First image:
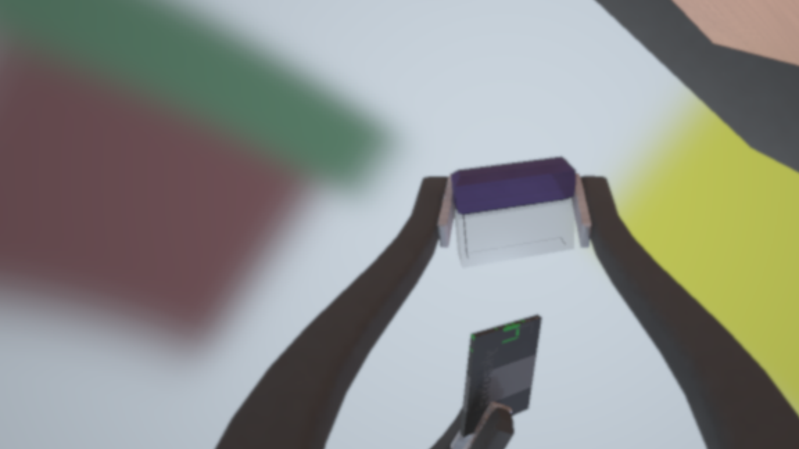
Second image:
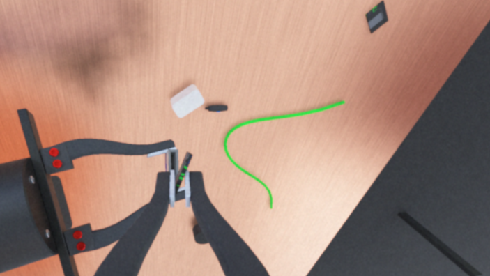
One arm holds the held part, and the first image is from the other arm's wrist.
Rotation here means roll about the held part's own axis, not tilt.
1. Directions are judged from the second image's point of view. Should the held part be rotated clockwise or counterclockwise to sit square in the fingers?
counterclockwise
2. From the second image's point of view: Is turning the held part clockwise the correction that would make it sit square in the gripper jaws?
no
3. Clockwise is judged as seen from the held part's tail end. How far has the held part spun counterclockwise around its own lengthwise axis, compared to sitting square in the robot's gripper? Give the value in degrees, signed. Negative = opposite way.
-23
